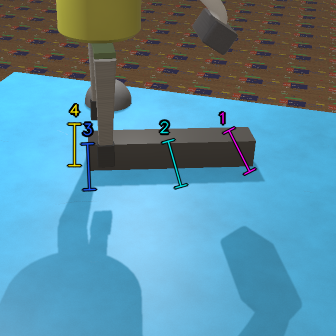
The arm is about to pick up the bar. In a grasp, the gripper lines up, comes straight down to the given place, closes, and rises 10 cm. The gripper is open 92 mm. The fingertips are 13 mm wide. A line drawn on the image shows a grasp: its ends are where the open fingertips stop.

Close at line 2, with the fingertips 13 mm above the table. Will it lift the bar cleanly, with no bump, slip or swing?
Yes.
